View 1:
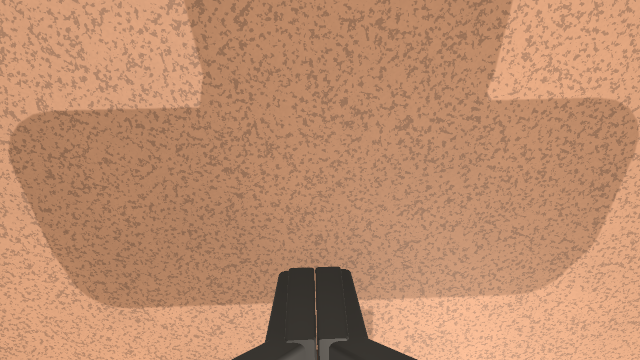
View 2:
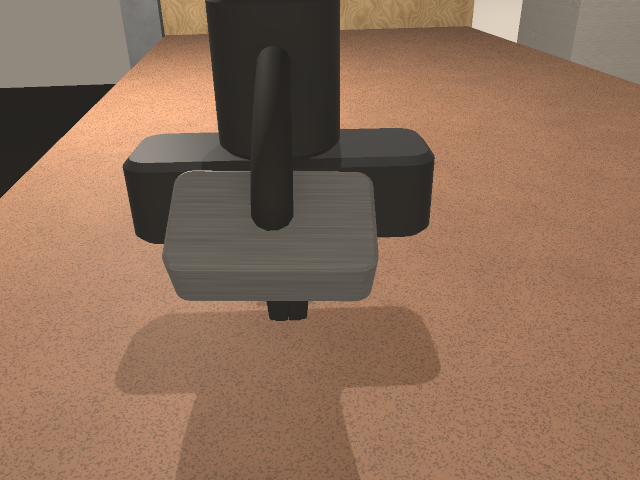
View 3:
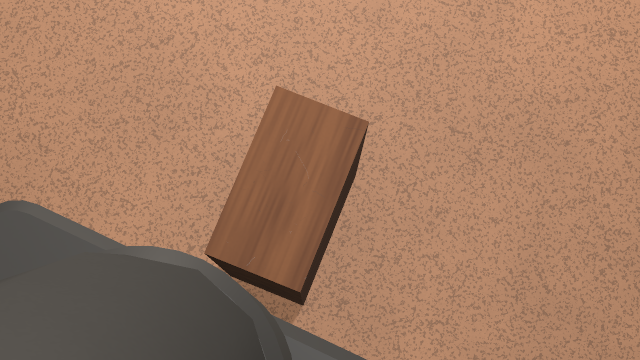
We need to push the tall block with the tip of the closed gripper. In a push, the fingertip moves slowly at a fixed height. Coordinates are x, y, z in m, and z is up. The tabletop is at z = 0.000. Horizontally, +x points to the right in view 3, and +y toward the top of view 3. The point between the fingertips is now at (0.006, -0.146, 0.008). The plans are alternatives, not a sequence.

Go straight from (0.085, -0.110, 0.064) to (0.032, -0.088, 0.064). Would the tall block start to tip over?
Yes.

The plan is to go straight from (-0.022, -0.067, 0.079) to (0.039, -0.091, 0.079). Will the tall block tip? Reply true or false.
true
